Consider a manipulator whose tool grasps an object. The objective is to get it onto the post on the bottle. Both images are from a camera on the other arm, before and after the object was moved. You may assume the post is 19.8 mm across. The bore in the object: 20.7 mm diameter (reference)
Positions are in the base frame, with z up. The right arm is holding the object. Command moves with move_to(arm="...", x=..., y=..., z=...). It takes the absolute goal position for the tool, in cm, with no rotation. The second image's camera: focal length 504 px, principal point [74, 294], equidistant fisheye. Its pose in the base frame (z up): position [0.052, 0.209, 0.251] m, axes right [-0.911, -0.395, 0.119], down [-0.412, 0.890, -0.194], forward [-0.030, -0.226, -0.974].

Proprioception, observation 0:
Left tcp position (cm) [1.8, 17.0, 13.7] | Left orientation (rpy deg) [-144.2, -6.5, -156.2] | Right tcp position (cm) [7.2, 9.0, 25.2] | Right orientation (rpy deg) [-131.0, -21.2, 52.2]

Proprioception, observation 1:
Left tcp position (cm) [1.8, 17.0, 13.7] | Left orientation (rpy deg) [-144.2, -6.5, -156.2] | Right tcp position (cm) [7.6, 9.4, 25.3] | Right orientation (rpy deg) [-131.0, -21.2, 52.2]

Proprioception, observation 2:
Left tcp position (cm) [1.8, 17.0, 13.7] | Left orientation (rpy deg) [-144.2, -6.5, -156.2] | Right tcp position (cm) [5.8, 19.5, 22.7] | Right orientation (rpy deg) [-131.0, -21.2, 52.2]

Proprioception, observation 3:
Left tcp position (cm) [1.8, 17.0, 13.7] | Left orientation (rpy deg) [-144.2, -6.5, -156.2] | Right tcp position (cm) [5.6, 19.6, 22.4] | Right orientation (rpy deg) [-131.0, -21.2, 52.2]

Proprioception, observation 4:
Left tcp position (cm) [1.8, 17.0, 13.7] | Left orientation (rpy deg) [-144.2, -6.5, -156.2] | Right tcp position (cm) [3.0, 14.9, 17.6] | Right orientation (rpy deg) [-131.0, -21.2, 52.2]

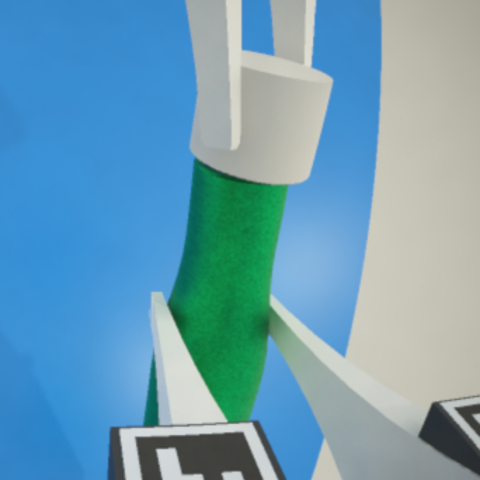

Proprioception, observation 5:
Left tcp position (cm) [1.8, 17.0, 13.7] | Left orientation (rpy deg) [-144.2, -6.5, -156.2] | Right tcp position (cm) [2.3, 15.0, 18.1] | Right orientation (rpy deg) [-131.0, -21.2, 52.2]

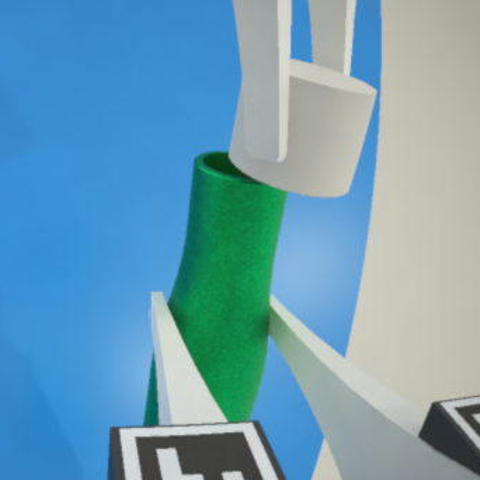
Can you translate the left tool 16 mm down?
move_to(arm="left", x=1.8, y=17.0, z=12.1)
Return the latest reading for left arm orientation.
[-144.2, -6.5, -156.2]
